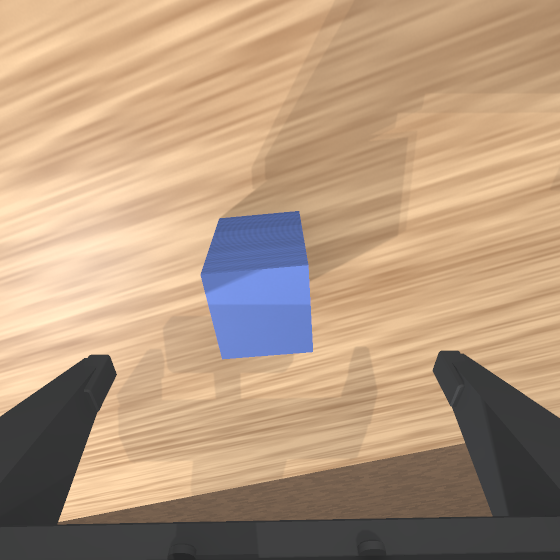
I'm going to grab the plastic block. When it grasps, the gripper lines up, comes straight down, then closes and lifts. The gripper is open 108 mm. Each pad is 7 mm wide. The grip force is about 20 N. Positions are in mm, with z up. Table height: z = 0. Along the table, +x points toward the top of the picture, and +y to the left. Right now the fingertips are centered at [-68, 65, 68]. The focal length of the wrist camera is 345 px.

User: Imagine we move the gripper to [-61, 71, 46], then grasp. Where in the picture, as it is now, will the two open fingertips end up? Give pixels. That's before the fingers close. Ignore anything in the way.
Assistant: [117, 309] and [402, 306]

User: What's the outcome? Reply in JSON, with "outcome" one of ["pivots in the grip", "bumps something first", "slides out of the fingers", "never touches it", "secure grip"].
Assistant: {"outcome": "secure grip"}

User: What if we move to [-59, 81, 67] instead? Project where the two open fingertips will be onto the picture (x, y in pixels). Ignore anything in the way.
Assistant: [60, 344] and [392, 340]

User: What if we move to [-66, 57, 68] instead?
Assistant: [137, 361] and [460, 357]
